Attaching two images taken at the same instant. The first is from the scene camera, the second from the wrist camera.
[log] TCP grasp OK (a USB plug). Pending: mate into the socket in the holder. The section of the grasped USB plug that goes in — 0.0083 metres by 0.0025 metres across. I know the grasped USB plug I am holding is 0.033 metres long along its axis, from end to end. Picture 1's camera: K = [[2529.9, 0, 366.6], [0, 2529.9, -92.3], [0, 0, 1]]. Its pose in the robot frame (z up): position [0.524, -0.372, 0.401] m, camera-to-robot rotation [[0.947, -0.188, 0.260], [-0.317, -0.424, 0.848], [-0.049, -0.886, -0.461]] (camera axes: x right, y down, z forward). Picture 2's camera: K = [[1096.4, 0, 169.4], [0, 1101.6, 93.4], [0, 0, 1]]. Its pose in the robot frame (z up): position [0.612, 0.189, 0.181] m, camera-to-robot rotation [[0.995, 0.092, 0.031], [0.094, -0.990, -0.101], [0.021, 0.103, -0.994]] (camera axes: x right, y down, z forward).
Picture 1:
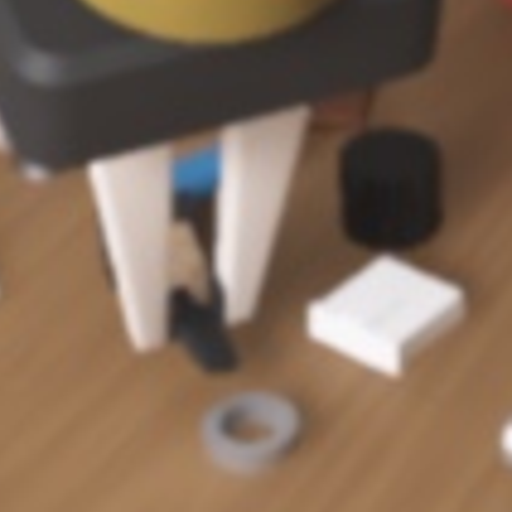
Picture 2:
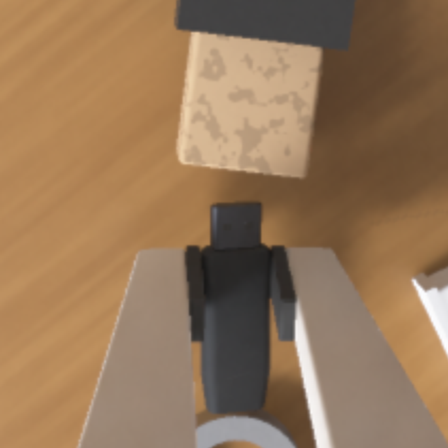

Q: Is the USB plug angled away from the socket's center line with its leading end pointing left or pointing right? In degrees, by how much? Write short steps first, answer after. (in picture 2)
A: Leading end at (236, 203)
30 mm back along its center line: (235, 389)
If it were straight, that would be at (211, 389)
The difference has a component of 23.2 px right
At about 6.32 px/mm, that's 23.2 / 6.32 = 3.7 mm
Its rear end leans asin(3.7 / 30) = 7° that way, so its leading end points left
=> 7° left

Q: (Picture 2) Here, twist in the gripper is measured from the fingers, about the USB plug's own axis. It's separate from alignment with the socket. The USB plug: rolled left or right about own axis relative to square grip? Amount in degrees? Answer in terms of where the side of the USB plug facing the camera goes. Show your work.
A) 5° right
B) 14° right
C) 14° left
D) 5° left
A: Across its leading end, its midline runs from (211, 205) to (261, 202)
Square in the fingers, that would run from (209, 203) to (262, 203)
So it's rolled about 14° right
=> B
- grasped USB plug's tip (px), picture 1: (176, 295)
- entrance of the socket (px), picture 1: (172, 292)
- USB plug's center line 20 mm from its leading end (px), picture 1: (203, 338)
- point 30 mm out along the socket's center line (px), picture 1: (199, 359)
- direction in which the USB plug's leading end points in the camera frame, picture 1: [-0.41, -0.42, 0.81]
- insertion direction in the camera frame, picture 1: [-0.29, -0.43, 0.86]
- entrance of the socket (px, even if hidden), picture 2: (239, 163)
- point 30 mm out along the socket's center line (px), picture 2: (215, 347)
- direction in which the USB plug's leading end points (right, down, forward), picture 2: [0.00, -0.99, -0.12]
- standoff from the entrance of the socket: 5.8 mm
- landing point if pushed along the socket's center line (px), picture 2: (240, 167)
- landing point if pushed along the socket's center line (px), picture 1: (171, 282)
